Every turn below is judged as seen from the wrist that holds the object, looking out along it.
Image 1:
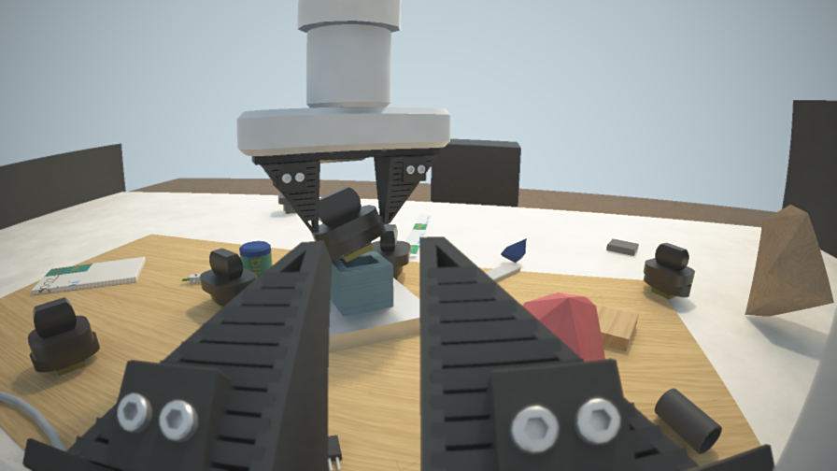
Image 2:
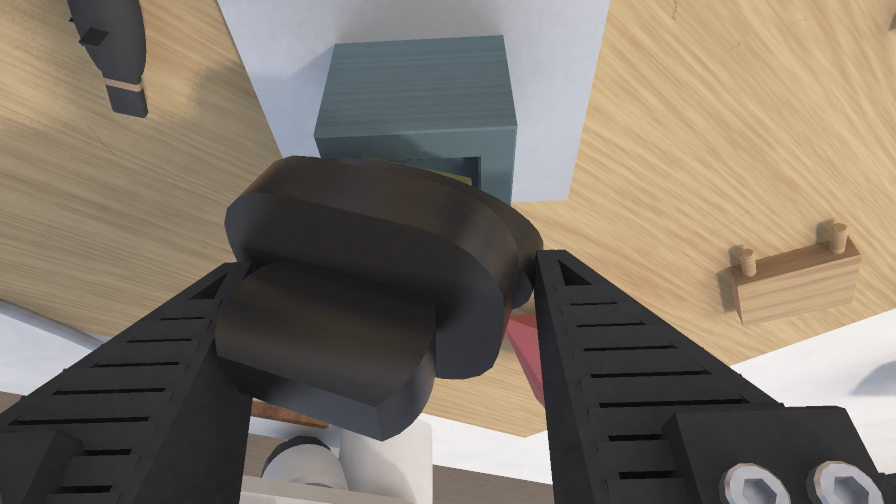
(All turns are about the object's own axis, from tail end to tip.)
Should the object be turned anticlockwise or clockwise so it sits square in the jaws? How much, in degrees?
4 degrees anticlockwise
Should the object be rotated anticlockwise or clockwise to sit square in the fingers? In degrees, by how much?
4 degrees anticlockwise
